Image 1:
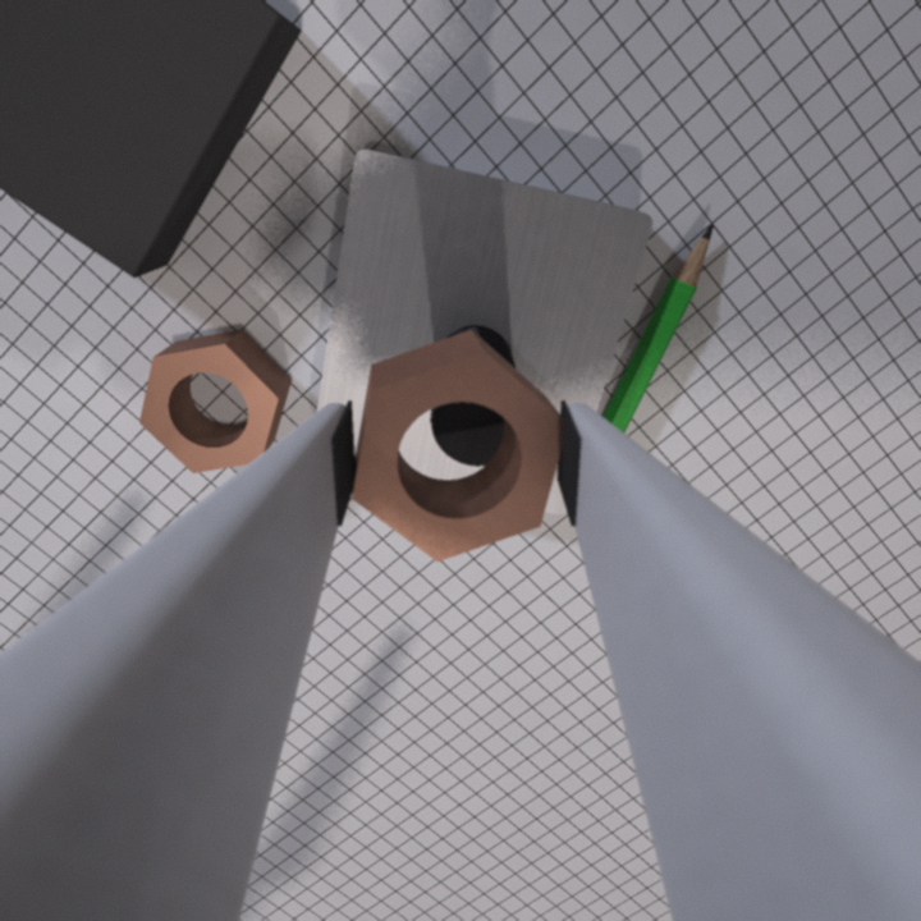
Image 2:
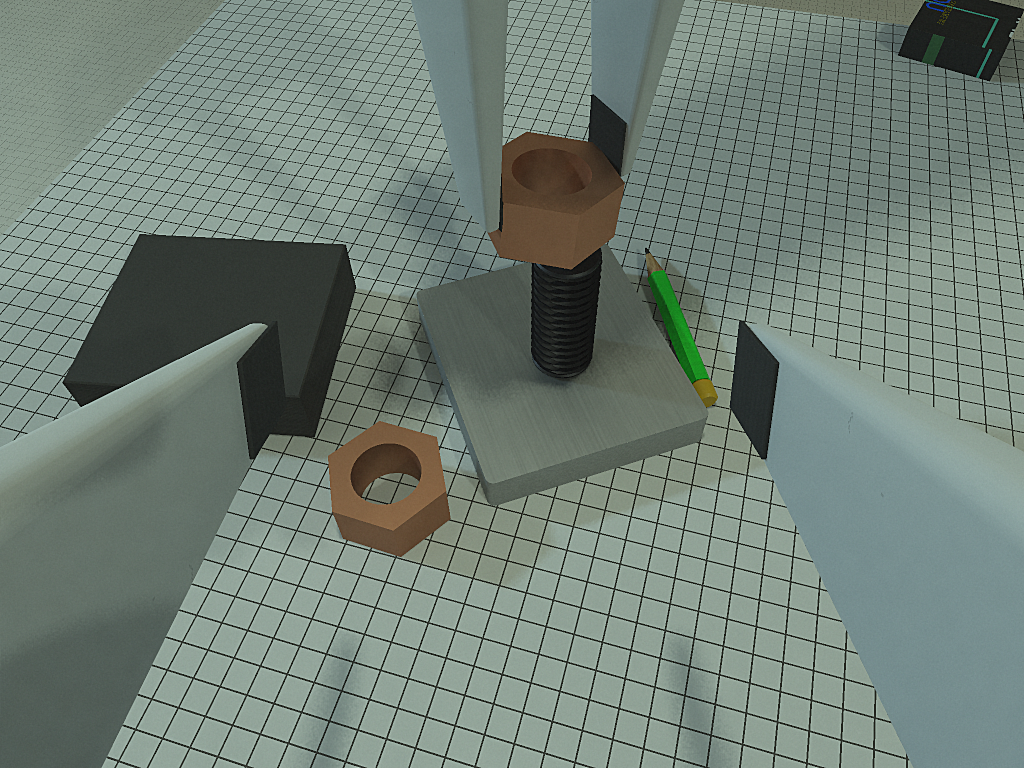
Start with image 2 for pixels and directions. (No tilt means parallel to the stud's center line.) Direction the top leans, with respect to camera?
Away from the camera.
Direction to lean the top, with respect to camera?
Toward the camera.
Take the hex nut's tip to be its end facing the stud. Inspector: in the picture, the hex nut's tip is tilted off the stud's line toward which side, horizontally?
Left
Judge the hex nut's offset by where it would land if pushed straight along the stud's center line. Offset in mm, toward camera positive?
1 mm
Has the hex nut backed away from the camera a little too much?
No
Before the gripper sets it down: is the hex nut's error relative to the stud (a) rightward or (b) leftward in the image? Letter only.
b
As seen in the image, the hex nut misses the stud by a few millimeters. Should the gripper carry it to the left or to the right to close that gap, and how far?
To the right, 7 mm
